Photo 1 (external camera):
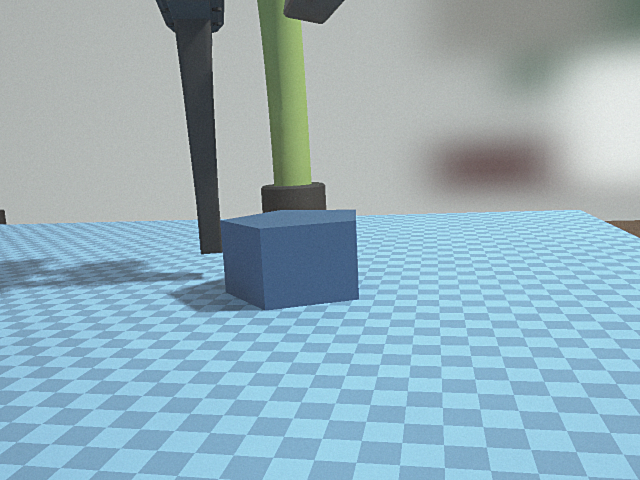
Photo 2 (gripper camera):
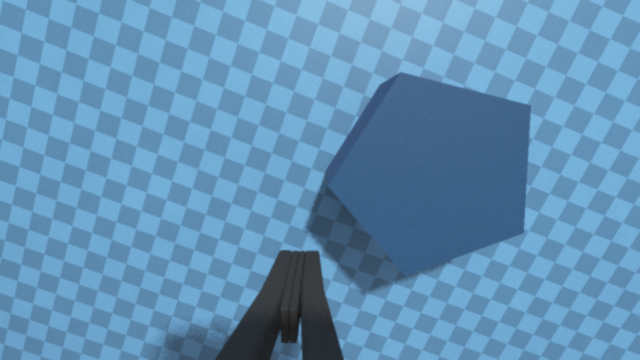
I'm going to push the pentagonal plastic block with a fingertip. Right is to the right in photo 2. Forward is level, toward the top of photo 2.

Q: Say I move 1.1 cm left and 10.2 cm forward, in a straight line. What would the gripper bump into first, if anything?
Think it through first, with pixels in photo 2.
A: Path of the gripper's tip: (299, 263) to (267, 9)
Height above the table: 1.5 cm to 1.5 cm
Nothing is in the way.
Answer: Nothing
